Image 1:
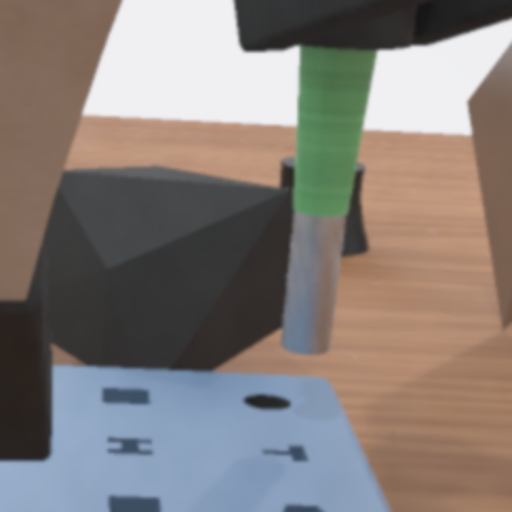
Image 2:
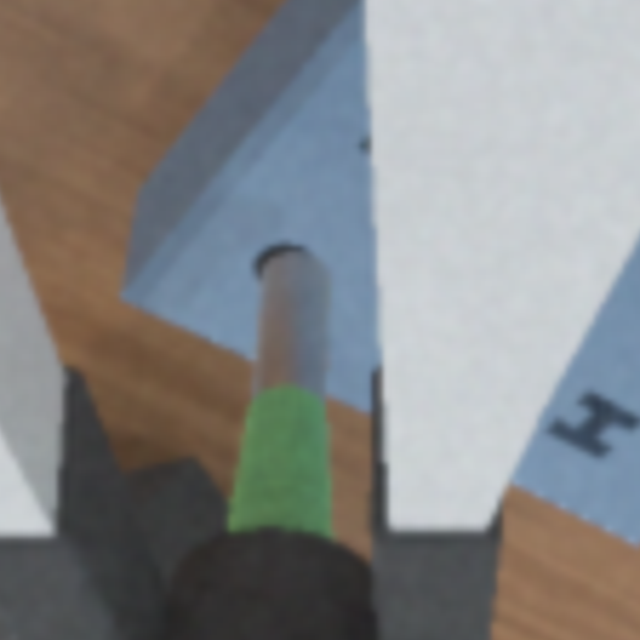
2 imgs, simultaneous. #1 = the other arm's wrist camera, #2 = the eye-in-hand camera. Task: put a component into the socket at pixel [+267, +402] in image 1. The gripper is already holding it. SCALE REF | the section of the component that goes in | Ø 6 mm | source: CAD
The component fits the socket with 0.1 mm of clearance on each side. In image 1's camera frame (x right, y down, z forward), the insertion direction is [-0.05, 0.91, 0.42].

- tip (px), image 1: (305, 348)
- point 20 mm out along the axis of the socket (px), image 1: (282, 248)
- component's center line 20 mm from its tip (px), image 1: (323, 182)
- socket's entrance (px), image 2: (286, 269)
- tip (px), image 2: (296, 276)
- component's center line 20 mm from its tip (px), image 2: (285, 442)
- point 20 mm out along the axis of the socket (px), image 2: (275, 422)
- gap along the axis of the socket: 9.6 mm
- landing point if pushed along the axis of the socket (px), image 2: (301, 206)
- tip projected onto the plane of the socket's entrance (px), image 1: (297, 422)
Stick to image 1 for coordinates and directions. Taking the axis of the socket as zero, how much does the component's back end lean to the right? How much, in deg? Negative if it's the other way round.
0
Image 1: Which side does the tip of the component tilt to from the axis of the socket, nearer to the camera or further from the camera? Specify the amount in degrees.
0°
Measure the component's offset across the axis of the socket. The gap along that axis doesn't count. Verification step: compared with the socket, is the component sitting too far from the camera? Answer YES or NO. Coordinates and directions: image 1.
NO
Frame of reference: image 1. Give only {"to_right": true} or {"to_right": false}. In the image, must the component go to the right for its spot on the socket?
{"to_right": false}
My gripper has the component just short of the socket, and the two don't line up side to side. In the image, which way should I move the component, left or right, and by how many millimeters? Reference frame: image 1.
Left, 4.0 mm
